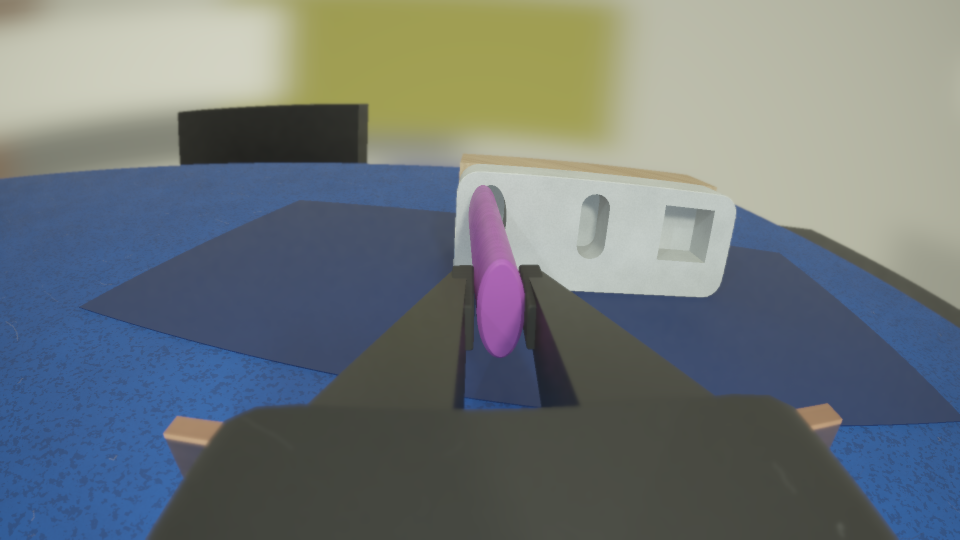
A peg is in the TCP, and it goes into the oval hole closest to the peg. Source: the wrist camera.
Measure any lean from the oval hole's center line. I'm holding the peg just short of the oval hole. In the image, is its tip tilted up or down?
Up

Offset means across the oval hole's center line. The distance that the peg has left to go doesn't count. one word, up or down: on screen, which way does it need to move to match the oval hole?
down

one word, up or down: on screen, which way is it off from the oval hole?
up

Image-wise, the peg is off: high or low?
High

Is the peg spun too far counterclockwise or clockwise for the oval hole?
Counterclockwise

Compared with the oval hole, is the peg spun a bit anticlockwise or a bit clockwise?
anticlockwise

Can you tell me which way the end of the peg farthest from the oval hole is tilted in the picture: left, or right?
Right

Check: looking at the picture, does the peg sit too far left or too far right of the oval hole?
Too far left
